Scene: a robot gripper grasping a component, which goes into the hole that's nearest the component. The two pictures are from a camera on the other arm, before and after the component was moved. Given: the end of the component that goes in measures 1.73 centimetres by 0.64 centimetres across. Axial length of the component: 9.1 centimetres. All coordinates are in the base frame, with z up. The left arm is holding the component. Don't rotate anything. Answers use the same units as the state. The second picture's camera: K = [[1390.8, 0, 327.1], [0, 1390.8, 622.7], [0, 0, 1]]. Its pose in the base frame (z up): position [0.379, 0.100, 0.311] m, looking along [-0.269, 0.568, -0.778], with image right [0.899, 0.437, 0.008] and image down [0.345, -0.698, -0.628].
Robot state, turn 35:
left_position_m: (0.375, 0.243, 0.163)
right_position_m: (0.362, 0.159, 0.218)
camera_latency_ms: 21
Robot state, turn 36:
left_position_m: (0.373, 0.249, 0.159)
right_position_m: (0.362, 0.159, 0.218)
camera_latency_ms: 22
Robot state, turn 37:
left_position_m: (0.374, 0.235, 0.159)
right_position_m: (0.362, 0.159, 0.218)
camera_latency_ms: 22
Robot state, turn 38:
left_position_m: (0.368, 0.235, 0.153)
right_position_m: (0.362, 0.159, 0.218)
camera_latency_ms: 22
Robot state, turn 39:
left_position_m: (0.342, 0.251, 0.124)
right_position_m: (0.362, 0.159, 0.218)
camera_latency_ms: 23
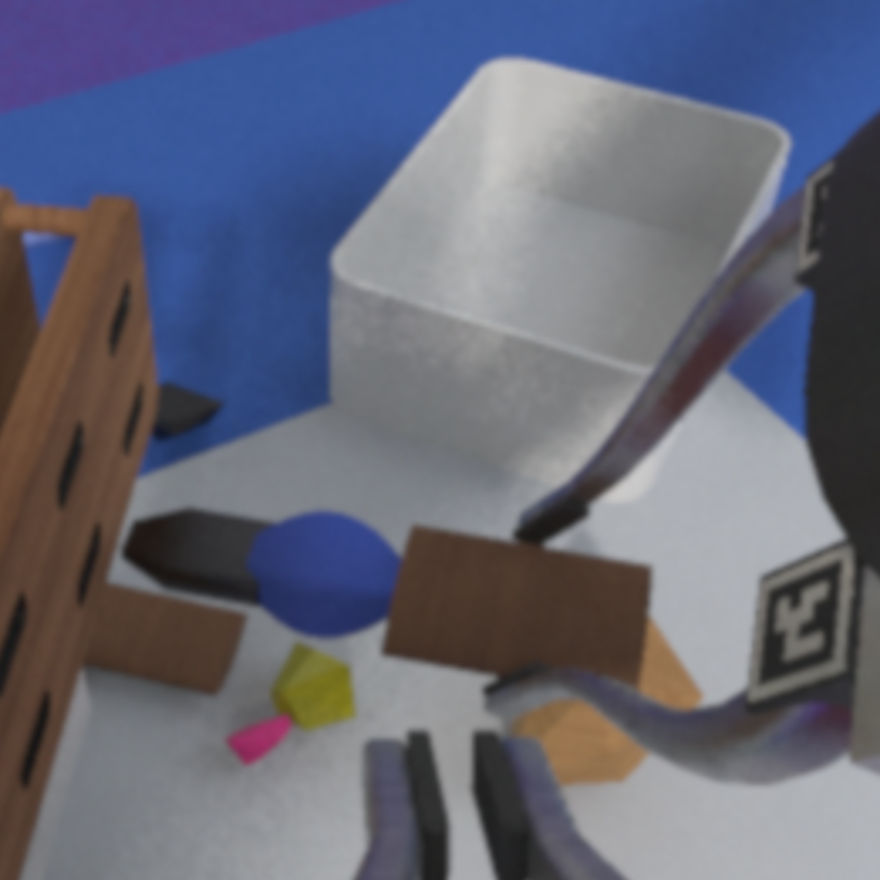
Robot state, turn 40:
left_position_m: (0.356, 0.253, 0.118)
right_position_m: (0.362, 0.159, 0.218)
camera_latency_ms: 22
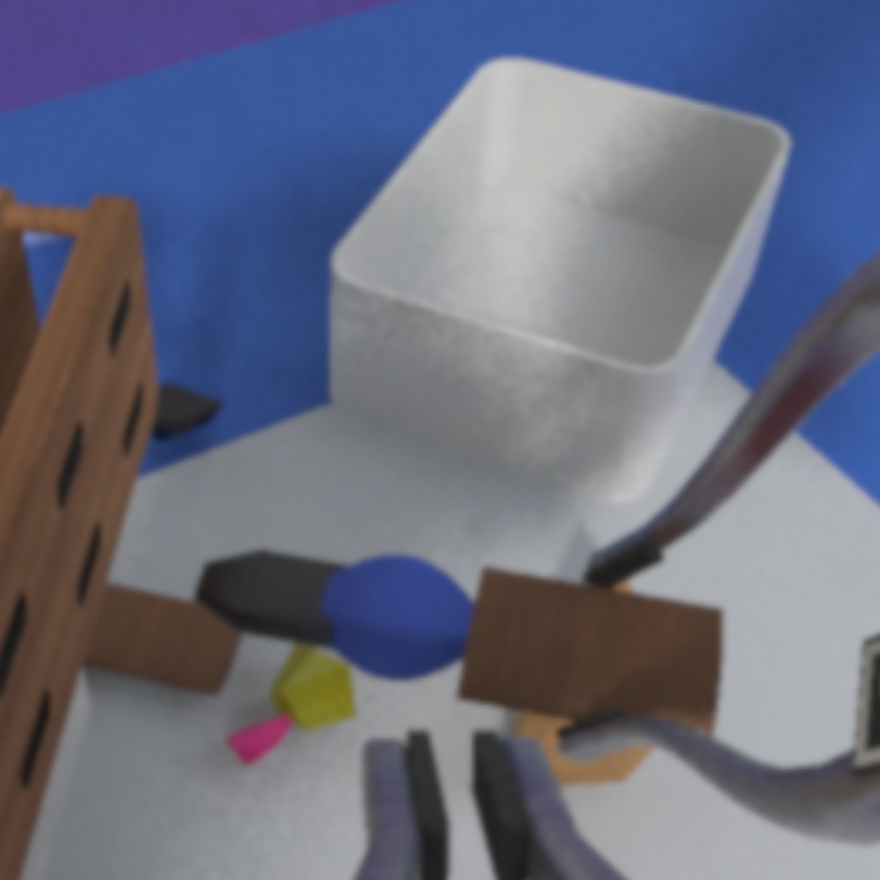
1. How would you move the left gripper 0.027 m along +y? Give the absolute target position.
(0.356, 0.280, 0.118)
